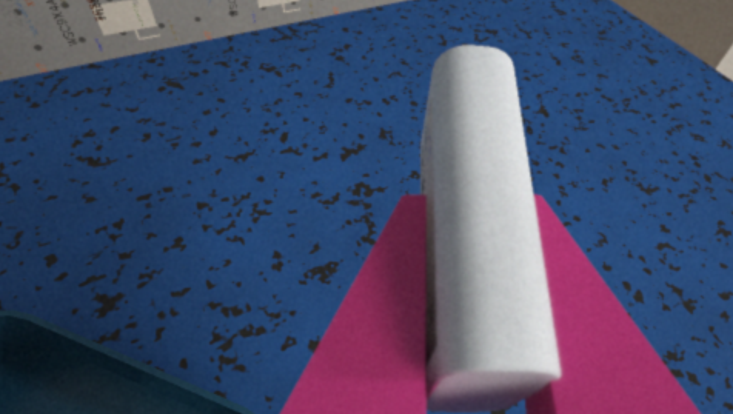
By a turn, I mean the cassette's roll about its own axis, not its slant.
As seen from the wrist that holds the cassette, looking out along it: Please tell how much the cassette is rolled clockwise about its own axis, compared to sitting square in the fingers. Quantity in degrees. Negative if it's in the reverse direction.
7
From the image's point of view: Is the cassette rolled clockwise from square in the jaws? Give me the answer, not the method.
Yes
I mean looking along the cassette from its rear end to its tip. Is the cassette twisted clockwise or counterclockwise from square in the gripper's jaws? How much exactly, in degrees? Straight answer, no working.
7 deg clockwise
